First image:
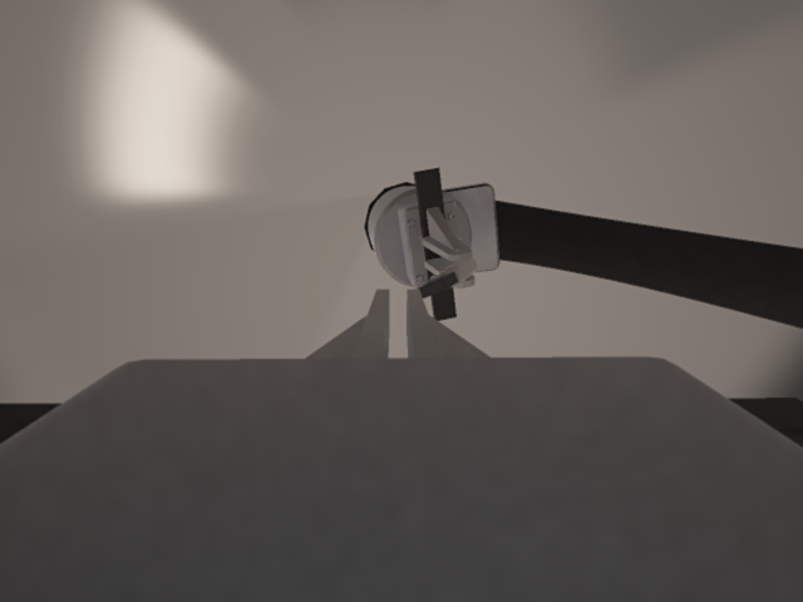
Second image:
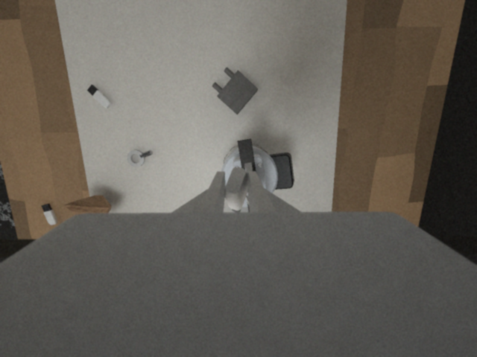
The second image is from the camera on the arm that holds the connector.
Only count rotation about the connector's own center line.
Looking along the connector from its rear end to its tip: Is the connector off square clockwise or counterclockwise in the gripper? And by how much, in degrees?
Clockwise, 20°

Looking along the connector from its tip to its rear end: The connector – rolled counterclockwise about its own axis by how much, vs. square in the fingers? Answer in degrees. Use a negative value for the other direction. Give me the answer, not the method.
20

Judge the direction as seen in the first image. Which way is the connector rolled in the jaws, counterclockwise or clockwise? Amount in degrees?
Counterclockwise, 20°

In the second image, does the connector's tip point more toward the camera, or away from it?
Away

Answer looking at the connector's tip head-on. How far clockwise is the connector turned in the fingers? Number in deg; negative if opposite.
-20
